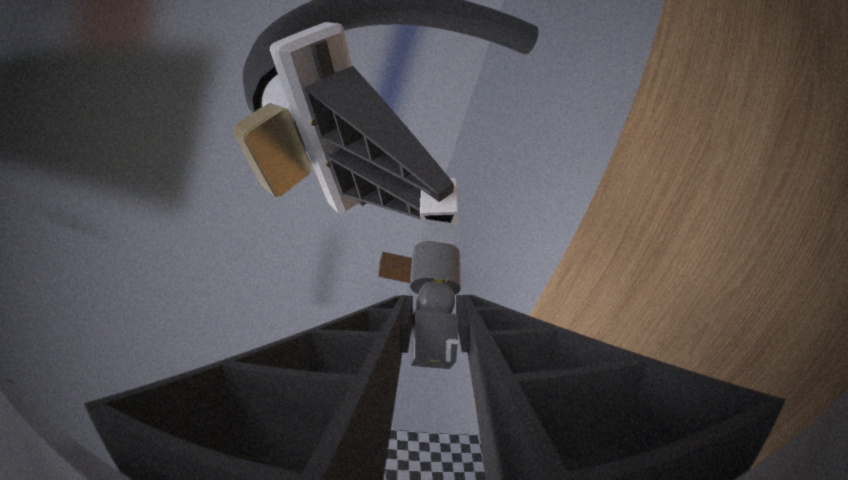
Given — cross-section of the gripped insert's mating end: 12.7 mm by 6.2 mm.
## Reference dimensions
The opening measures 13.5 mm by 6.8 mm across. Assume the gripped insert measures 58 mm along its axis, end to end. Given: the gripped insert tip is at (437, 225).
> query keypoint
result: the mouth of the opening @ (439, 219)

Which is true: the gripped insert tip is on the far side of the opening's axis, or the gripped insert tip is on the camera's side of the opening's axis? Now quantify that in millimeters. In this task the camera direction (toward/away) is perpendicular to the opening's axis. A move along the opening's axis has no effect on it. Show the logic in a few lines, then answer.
Tip at (437, 225), opening at (439, 219)
Gap along the axis ≈ 9.3 mm
Pushed straight in, it lands at (437, 209)
Its miss has a component of 10.3 px towards the camera
Scale that way ≈ 1.52 px/mm
Offset = 10.3 / 1.52 = 6.8 mm
Answer: 6.8 mm to the camera's side
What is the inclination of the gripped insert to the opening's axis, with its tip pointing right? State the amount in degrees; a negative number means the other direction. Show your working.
Tip at (437, 225)
50 mm back along its center line: (433, 341)
If it were straight, that would be at (435, 341)
The difference has a component of 2.1 px left
At about 3.02 px/mm, that's 2.1 / 3.02 = 0.7 mm
Its tail end leans asin(0.7 / 50) = 1° that way, so its tip points right
Answer: 1
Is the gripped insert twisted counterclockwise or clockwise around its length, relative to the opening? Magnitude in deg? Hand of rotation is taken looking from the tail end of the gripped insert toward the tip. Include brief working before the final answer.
Across its tip, its midline runs from (423, 223) to (450, 227)
Matched to the opening, that would run from (423, 226) to (451, 225)
So it's rolled about 15° clockwise
Answer: 15 deg clockwise
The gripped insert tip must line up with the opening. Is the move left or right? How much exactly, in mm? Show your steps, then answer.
Tip at (437, 225), opening at (439, 219)
Gap along the axis ≈ 9.3 mm
Pushed straight in, it lands at (437, 209)
Its miss has a component of 2.1 px left
Scale that way ≈ 2.26 px/mm
Offset = 2.1 / 2.26 = 0.9 mm
Answer: 0.9 mm right
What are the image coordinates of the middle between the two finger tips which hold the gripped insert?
(434, 307)
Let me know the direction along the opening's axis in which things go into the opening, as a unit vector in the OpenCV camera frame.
[0.03, -0.79, 0.61]
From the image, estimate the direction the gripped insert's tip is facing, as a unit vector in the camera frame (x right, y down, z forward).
[0.05, -0.79, 0.62]
